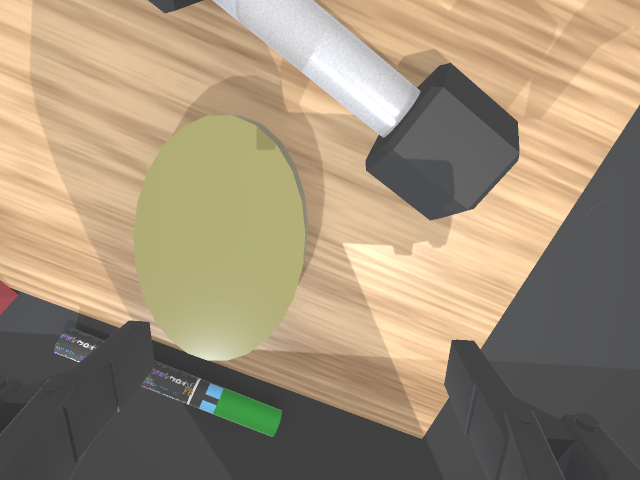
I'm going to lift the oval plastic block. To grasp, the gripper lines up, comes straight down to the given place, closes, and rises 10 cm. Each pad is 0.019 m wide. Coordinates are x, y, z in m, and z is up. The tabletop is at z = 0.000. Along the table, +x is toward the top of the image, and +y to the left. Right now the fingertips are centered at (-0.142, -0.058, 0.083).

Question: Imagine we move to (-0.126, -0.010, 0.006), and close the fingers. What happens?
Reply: It's held firmly, and lifts cleanly.

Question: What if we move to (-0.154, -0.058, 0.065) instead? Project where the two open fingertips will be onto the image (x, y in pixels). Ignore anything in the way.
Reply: (177, 346) and (432, 361)

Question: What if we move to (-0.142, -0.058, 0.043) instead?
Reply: (193, 294) and (422, 307)

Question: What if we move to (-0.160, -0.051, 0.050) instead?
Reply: (177, 336) and (406, 350)
